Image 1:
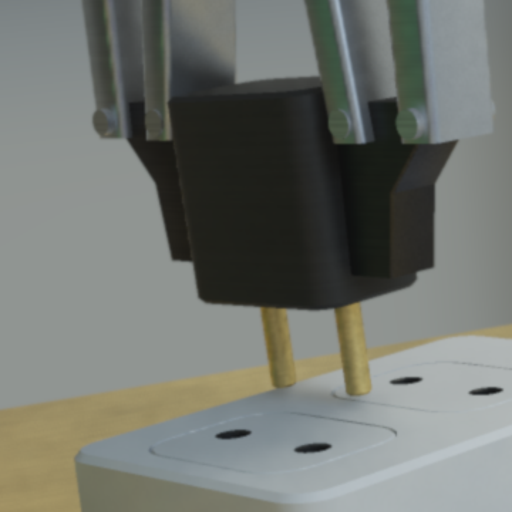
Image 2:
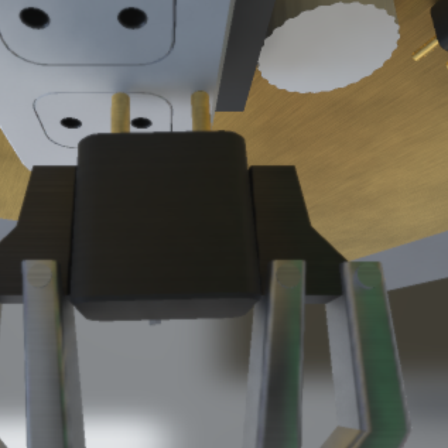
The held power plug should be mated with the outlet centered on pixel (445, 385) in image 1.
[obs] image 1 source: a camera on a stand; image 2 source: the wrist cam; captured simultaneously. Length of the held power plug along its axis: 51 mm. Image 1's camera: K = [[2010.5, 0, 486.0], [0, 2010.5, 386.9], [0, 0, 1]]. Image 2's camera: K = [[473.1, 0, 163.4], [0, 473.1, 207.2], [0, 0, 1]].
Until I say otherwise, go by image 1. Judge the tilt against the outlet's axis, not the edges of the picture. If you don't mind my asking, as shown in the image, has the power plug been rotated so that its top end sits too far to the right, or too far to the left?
Its top end sits 2° too far to the left.
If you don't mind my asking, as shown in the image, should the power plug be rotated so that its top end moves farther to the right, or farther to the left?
Its top end should move 2° farther to the right.
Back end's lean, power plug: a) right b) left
b
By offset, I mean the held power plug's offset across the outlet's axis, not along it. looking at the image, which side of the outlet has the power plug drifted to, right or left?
left
